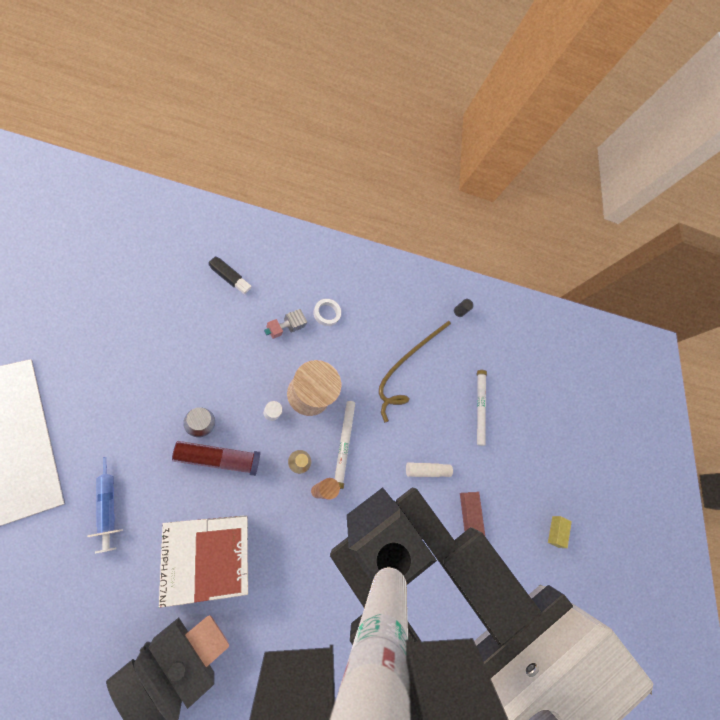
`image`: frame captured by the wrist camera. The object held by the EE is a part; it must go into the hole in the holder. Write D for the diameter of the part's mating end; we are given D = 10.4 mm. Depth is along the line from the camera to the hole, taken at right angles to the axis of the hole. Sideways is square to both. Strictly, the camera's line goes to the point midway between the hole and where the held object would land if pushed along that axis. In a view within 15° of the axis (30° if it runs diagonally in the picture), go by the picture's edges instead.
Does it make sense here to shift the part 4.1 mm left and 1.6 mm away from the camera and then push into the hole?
Not yet. That move goes the wrong way. Swing the part's rear end 5.5 deg right and 7.9 deg away from the camera, pivoting on its tip. Move the part 4.1 mm right and 1.6 mm away from the camera. Then guide it straight in.
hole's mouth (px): [393, 560]
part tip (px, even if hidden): [389, 585]
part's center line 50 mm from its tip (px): [381, 645]
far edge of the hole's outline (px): [400, 577]
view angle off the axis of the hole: 16.1 deg
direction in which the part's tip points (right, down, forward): [0.10, 0.26, 0.96]
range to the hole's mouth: 17.7 cm
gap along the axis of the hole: 26.8 mm
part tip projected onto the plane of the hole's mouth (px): [381, 560]
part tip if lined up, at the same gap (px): [404, 585]
